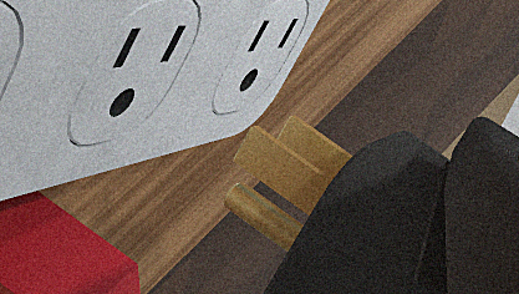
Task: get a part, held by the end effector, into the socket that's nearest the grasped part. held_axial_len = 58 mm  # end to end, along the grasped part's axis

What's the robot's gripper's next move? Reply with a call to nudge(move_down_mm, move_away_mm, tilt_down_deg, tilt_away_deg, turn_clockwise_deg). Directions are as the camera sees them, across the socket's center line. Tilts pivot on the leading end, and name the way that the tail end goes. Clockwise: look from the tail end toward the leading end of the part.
nudge(-1.3, 3.2, 0, 0, 0)
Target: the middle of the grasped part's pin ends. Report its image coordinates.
[248, 162]
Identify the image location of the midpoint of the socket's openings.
[137, 72]
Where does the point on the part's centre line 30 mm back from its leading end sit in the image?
[404, 274]
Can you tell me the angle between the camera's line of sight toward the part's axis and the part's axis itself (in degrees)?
72°
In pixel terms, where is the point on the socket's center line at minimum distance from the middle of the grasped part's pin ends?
[258, 159]
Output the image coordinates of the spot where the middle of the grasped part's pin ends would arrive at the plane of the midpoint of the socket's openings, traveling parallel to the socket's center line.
[124, 73]
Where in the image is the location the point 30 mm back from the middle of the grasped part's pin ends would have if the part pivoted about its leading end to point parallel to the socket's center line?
[404, 274]
